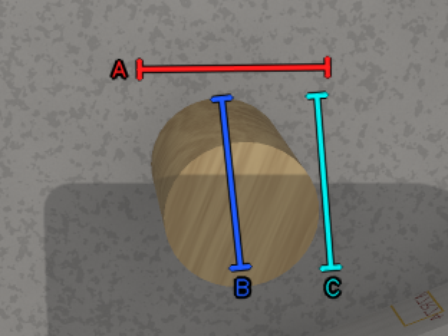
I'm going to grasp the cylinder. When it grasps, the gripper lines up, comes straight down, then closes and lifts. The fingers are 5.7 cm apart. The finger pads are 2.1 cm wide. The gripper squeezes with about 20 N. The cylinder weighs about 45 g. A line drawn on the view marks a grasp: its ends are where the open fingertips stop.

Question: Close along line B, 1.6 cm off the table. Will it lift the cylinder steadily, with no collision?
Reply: Yes.
